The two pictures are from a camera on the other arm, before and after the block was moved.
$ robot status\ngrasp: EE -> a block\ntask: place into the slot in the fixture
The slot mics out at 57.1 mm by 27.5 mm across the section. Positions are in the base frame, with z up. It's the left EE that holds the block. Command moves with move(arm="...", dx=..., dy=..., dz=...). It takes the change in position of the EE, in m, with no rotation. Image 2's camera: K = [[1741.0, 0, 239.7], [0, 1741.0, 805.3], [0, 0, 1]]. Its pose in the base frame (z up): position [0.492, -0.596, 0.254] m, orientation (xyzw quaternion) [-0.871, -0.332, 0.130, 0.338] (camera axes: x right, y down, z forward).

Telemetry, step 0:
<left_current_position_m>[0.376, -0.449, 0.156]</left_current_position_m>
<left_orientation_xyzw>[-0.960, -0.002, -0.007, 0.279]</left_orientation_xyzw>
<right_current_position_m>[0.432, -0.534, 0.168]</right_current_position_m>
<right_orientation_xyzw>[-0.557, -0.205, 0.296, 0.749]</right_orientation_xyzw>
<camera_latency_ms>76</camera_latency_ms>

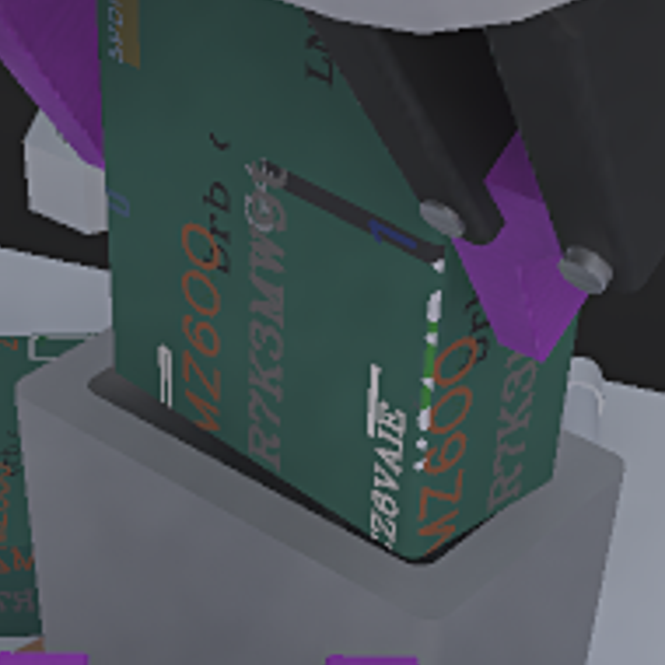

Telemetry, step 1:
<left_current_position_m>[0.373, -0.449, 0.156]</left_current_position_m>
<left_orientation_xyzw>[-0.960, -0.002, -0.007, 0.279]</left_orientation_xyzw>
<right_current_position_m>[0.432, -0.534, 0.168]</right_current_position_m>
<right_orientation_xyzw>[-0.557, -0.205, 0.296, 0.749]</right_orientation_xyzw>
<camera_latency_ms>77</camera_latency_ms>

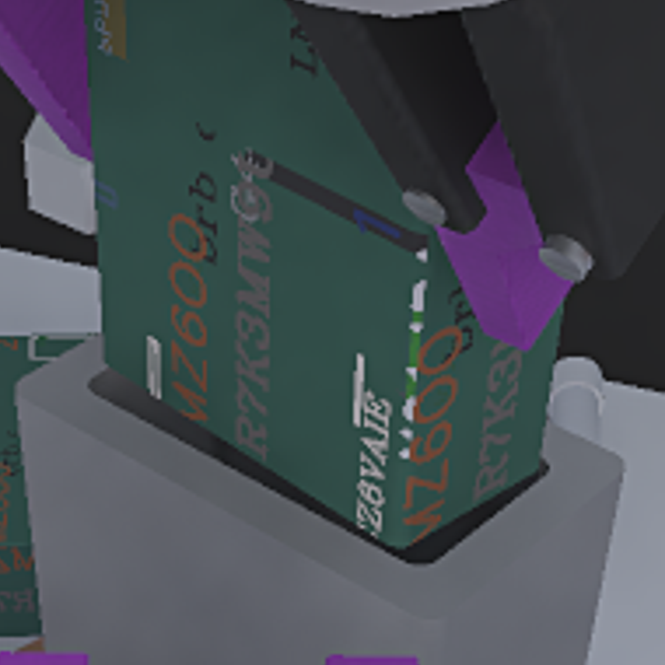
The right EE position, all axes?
[0.432, -0.534, 0.168]
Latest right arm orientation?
[-0.557, -0.205, 0.296, 0.749]
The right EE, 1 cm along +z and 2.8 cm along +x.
move(arm="right", dx=0.028, dy=0.000, dz=0.010)
